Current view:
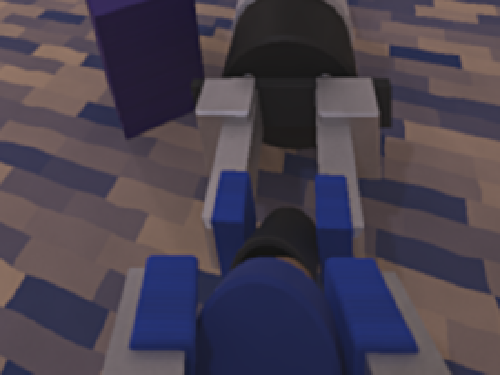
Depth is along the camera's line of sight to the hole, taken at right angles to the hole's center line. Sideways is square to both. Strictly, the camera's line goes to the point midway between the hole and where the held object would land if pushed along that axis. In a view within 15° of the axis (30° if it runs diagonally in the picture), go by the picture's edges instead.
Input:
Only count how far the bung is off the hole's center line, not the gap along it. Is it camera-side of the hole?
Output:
Yes.

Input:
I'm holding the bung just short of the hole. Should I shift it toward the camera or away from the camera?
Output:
I should shift it away from the camera.

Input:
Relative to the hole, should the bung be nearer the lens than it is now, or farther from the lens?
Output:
Farther

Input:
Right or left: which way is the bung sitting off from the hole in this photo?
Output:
right

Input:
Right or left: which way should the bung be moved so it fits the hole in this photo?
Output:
left

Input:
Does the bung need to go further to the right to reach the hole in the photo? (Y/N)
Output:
N
